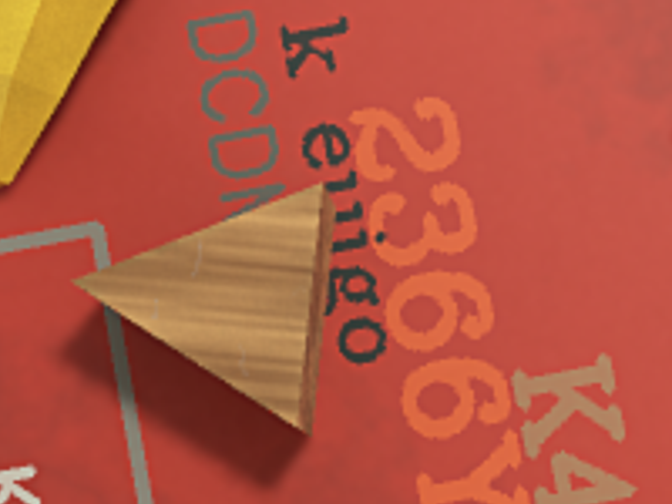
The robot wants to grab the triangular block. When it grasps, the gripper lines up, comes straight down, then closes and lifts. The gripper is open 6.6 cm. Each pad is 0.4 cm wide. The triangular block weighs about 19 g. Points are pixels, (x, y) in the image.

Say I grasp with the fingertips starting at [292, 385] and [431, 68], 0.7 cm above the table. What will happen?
A finger hits the triangular block on the way in.
